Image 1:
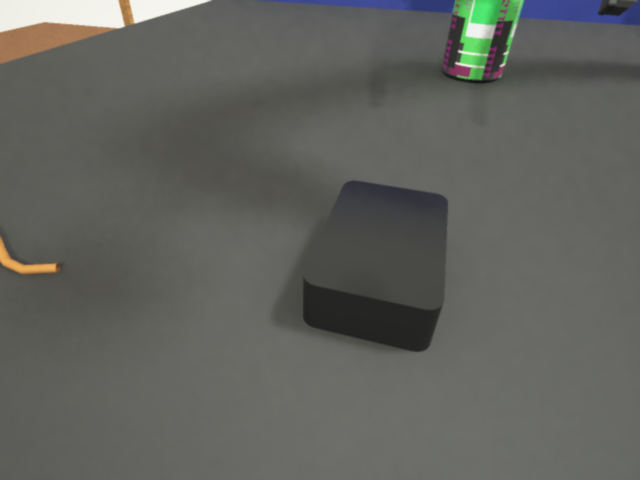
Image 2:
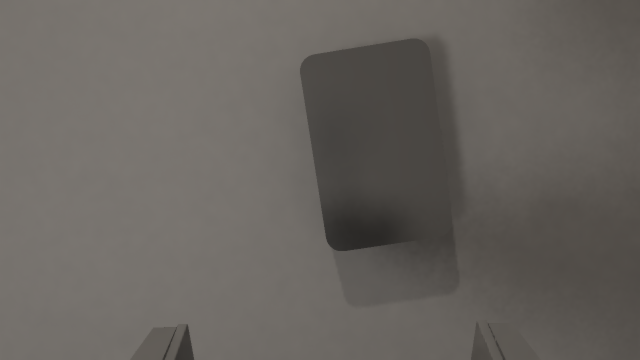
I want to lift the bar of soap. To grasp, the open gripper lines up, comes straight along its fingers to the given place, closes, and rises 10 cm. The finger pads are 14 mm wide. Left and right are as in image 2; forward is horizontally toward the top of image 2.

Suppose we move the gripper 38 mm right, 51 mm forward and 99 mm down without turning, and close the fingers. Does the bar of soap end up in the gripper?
No
